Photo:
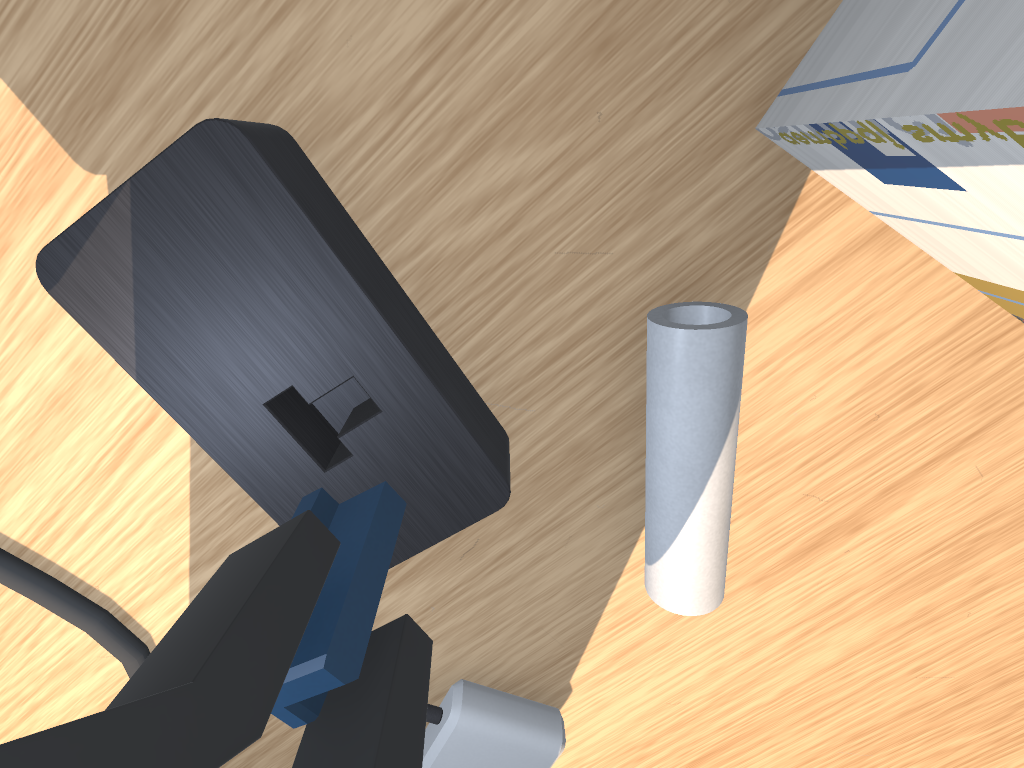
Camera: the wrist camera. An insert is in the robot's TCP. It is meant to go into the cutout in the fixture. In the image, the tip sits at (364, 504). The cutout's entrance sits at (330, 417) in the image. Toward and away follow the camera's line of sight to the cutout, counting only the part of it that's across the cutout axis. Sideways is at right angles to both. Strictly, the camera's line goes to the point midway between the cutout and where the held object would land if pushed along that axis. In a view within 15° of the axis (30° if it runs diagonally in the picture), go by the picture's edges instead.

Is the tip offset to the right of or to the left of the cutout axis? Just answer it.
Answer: right
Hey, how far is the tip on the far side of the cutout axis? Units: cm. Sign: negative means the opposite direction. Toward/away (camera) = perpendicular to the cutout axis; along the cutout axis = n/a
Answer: 0.72
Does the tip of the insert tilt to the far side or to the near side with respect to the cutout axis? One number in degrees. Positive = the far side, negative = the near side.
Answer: -7.8
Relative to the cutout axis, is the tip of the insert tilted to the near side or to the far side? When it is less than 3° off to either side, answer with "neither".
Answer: near side
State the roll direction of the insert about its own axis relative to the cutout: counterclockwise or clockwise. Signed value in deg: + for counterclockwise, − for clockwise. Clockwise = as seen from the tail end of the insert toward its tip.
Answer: -0.4
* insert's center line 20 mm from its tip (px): (329, 598)
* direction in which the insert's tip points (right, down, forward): [0.03, -0.51, 0.86]
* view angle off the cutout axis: 31.5°
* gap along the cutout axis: 1.06 cm
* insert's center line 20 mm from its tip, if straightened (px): (332, 586)
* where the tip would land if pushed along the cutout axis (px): (376, 472)
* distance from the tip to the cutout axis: 1.44 cm
